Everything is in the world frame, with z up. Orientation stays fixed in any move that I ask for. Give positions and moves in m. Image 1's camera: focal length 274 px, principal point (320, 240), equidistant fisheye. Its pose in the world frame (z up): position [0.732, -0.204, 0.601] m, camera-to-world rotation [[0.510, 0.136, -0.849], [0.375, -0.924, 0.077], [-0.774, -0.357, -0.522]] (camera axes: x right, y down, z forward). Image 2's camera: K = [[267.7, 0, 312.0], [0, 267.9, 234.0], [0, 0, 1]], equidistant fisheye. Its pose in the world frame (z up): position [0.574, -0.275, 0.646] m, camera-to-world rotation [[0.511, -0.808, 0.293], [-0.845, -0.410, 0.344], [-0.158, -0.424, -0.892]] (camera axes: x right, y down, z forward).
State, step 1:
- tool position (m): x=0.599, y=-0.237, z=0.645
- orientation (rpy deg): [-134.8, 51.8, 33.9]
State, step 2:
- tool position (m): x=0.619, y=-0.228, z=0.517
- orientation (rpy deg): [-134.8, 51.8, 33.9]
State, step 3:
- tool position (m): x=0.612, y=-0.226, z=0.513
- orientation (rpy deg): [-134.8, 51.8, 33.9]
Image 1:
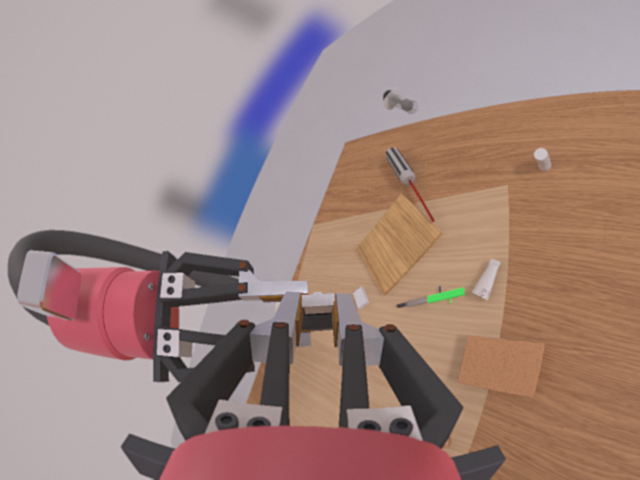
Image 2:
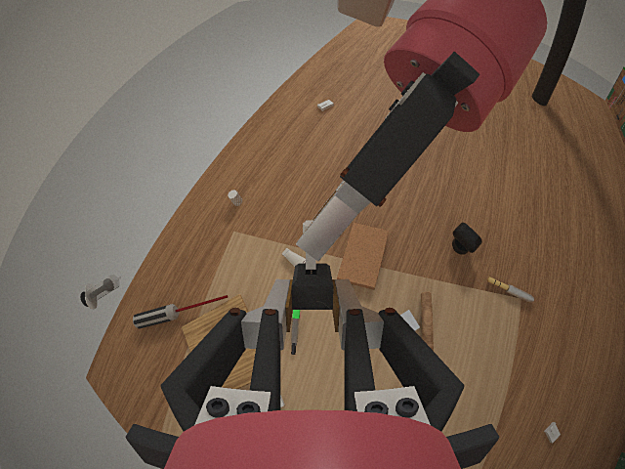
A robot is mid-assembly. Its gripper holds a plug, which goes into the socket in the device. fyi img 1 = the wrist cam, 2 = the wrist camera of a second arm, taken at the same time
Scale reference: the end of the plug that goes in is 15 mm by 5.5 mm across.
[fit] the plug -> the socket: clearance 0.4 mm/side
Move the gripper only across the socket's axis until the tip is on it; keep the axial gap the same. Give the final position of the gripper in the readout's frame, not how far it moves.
x=0.612, y=-0.226, z=0.513
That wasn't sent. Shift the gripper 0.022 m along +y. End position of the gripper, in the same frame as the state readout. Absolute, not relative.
x=0.612, y=-0.204, z=0.513
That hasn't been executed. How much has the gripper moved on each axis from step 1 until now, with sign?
x=0.013, y=0.011, z=-0.132
